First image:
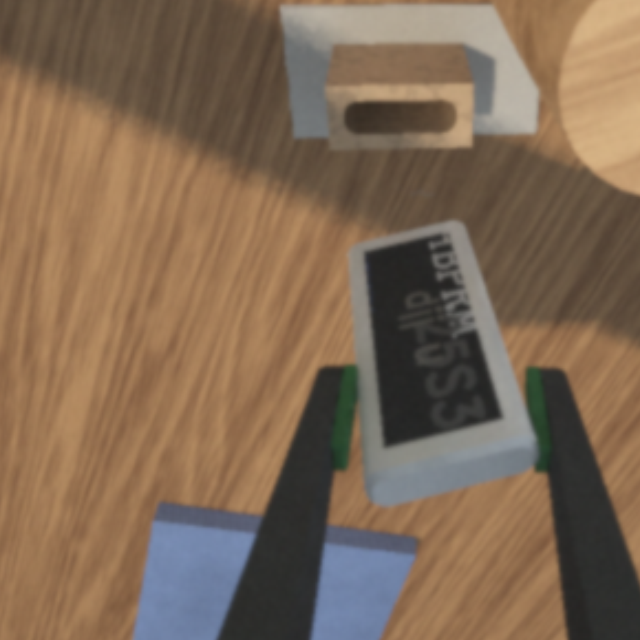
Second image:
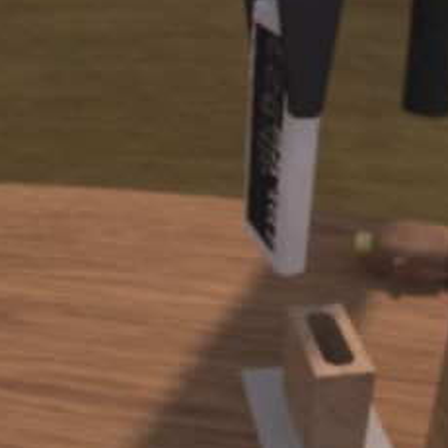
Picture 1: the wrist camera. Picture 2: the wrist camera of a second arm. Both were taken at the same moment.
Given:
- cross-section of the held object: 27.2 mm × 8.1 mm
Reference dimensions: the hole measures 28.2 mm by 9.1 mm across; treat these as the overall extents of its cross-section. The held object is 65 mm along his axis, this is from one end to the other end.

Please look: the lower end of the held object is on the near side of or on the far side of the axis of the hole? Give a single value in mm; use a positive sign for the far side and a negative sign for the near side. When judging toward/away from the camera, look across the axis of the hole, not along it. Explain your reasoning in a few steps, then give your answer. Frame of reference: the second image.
The second image: leading end at [273, 250], hole at [329, 337]
The first image: leading end at [407, 243], hole at [400, 117]
Let g be the gap along the axis, d the offset away from the second image's camera, and s the offset to the right in the second image
s ≈ -17.2 mm
In the second image it looks 21.7 mm out along the axis: 0.83 g + 0.55 d + 0.03 s = 21.7
In the first image it looks 0.5 mm across the axis (right is positive): -0.96 d + 0.28 s = 0.5
Solving: g = 30.4 mm, d = -5.5 mm
Answer: -5.5
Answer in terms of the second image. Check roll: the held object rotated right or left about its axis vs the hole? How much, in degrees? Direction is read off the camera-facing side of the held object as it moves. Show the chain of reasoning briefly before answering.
Across its leading end, its midline runs from [262, 252] to [283, 248]
Matched to the hole, that would run from [262, 250] to [283, 249]
So it's rolled about 11° right
Answer: Right, 11 degrees
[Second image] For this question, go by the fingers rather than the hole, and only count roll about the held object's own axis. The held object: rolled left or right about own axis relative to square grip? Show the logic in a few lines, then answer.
Across its leading end, its midline runs from [262, 252] to [283, 248]
Square in the fingers, that would run from [262, 250] to [283, 249]
So it's rolled about 11° right
Answer: Right
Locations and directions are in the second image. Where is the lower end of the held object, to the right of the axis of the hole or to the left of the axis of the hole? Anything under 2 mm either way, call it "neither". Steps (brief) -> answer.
Leading end at [273, 250], hole at [329, 337]
Gap along the axis ≈ 30.2 mm
Pushed straight in, it lands at [269, 344]
Its miss has a component of 59.5 px left
Scale that way ≈ 3.46 px/mm
Offset = 59.5 / 3.46 = 17.2 mm
Answer: Left
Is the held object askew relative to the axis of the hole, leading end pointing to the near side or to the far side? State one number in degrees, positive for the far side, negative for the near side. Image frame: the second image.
5
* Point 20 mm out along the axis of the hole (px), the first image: [401, 152]
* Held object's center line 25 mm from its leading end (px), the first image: [421, 312]
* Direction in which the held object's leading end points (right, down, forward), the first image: [-0.15, -0.49, 0.86]
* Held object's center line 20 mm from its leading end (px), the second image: [277, 183]
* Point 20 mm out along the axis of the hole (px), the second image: [334, 278]
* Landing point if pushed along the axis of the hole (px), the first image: [404, 180]
